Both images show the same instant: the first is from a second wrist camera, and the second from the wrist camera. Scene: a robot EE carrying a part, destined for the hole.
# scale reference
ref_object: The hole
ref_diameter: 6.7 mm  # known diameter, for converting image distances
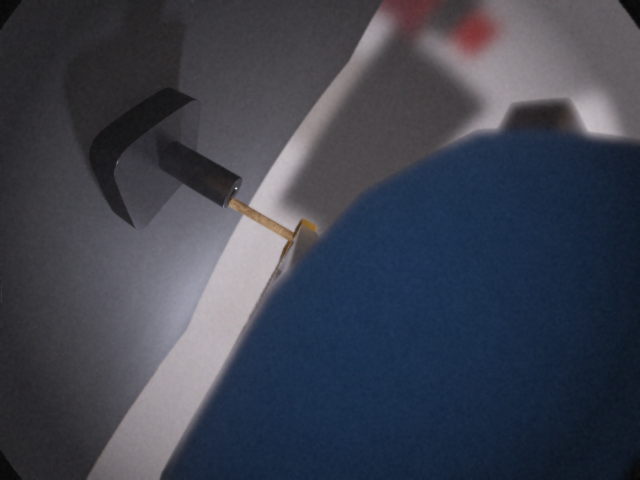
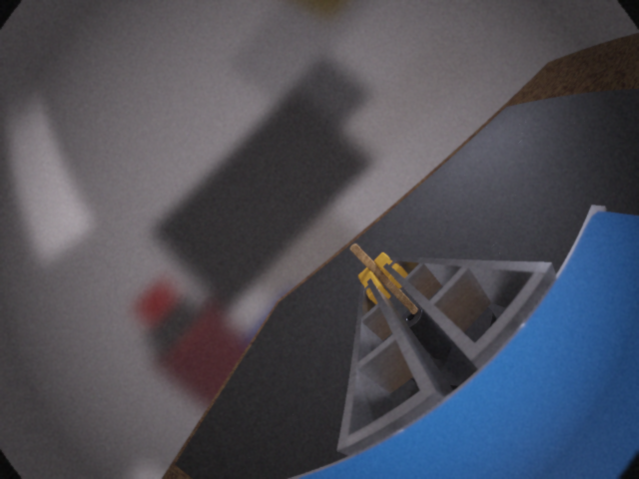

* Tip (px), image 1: (230, 201)
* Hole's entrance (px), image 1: (233, 193)
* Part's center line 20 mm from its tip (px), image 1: (258, 217)
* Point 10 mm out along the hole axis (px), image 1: (247, 201)
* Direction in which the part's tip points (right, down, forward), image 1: [-0.85, -0.49, -0.19]
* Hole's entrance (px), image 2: (410, 316)
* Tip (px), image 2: (415, 311)
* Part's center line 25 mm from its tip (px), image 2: (395, 291)
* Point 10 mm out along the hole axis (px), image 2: (403, 309)
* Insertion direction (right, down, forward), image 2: [0.71, 0.70, 0.11]
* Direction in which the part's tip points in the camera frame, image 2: [0.71, 0.70, 0.11]
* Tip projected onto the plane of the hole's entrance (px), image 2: (415, 311)
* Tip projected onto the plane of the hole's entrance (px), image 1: (229, 200)

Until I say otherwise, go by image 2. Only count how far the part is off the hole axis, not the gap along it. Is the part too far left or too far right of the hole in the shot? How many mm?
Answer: Right, 5.2 mm
